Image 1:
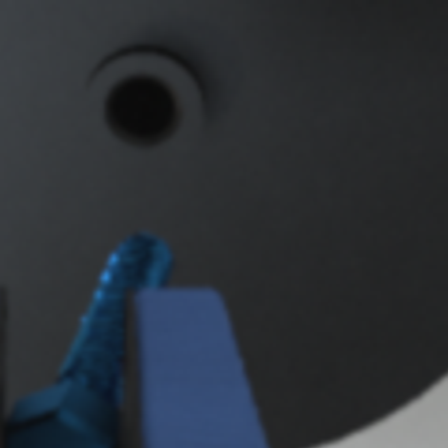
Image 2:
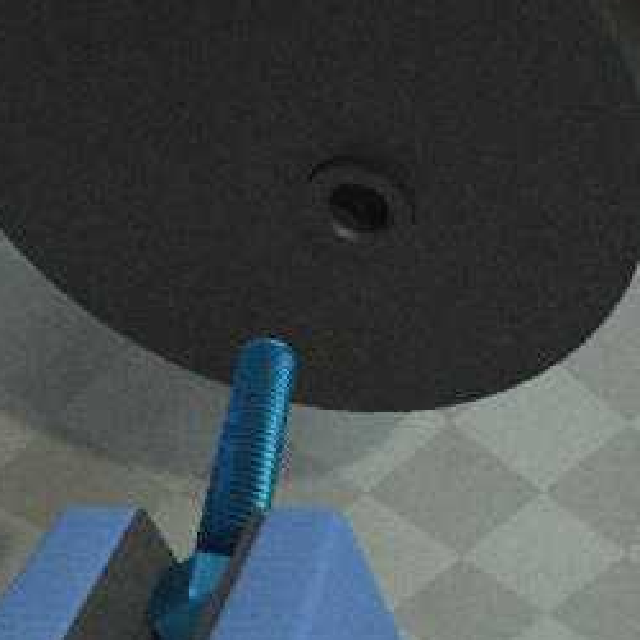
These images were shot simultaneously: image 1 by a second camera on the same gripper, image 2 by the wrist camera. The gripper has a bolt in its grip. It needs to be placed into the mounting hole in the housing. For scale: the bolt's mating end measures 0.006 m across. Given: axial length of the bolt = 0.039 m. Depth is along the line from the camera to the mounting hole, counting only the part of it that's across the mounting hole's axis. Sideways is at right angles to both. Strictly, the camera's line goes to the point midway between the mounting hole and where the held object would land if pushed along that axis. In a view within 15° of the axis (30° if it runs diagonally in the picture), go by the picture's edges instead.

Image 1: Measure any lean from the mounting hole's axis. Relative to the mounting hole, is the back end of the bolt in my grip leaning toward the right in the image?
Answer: No
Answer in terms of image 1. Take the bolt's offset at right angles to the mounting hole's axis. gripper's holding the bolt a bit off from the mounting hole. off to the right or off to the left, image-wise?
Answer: to the right
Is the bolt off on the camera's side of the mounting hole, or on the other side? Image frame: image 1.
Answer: the other side
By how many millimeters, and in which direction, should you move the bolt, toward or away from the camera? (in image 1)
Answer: 2.5 mm toward the camera
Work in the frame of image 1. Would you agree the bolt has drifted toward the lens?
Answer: No
